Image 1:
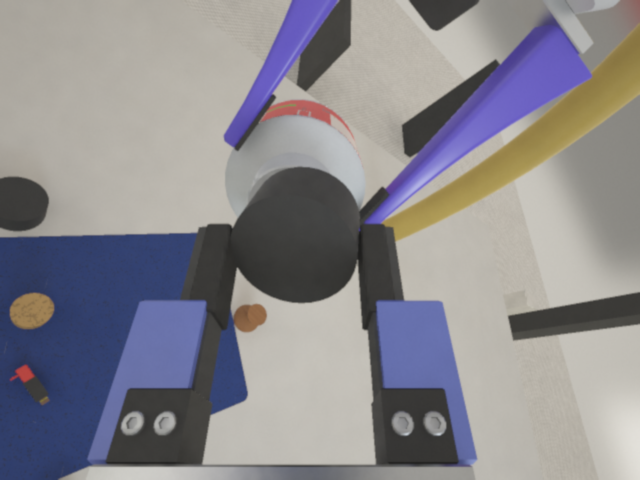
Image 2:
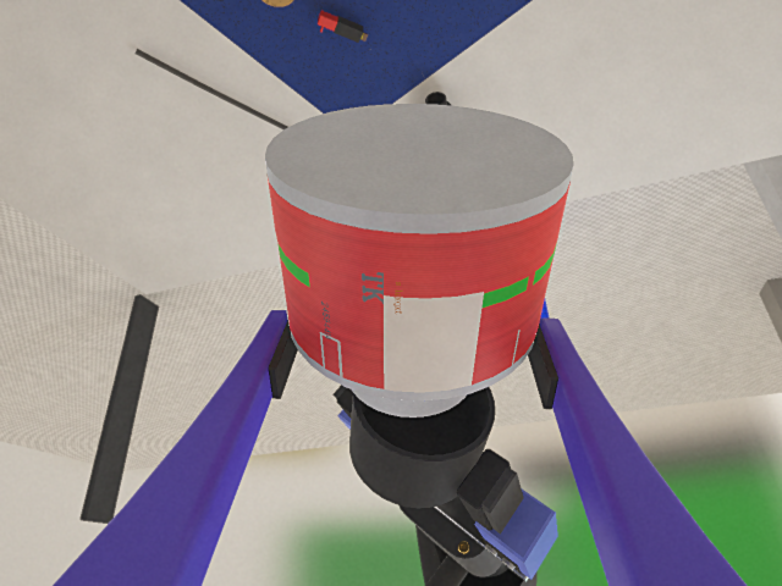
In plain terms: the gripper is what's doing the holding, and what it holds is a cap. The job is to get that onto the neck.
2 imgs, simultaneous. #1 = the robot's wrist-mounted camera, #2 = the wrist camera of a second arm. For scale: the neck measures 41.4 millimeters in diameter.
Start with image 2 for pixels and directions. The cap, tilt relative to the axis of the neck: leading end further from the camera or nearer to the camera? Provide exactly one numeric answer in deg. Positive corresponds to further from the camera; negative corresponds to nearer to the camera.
-4
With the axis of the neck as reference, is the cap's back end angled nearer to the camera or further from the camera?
Further
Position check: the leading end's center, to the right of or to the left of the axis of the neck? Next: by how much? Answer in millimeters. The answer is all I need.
Right, 5 mm
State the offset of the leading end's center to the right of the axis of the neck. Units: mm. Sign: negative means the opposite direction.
+5
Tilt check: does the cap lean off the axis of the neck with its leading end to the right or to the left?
Right
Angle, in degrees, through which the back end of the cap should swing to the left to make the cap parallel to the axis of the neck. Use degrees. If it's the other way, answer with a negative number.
-6
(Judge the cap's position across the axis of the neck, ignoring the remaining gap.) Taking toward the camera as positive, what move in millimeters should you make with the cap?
-4 mm
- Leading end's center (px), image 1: [305, 218]
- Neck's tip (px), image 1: [291, 209]
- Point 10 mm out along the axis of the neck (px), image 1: [290, 220]
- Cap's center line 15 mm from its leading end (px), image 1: [299, 235]
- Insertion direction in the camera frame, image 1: [0.00, -0.52, 0.86]
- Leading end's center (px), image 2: [424, 396]
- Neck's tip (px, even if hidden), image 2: [409, 369]
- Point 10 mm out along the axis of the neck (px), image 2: [409, 390]
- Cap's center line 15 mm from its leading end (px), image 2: [418, 424]
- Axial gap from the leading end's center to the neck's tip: 8 mm
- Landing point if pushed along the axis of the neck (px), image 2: [425, 378]
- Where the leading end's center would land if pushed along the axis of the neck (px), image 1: [306, 210]
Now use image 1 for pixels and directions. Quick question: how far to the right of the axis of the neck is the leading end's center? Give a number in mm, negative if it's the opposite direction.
+7
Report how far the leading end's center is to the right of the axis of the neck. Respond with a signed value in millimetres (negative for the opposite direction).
+7
